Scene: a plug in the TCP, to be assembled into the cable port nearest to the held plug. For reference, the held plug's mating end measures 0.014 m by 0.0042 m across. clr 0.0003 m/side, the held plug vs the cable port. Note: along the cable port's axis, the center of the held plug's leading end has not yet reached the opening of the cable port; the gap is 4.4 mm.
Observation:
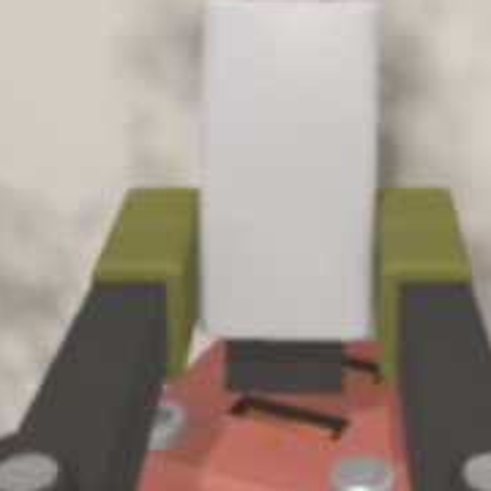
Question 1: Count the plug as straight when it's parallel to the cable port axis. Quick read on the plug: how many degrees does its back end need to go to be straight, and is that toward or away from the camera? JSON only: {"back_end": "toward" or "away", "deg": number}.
{"back_end": "toward", "deg": 8}
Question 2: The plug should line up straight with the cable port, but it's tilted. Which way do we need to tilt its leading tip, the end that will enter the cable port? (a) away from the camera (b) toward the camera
a
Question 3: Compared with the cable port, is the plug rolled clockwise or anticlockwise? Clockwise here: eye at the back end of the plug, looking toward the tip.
Anticlockwise
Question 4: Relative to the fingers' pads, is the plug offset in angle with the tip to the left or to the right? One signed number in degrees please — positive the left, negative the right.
1
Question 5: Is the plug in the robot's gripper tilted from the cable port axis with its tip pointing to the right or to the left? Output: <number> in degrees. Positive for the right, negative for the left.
-1
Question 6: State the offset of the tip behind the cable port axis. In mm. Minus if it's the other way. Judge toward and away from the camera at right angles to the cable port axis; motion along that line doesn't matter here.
-1.0
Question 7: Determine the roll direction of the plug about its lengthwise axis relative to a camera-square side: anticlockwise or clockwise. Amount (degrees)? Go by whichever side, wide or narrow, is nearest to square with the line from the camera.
2° clockwise
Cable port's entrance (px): (288, 416)
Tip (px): (284, 387)
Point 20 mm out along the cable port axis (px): (287, 260)
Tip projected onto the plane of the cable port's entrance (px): (285, 421)
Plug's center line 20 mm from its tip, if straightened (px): (283, 227)
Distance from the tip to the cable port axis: 1.1 mm
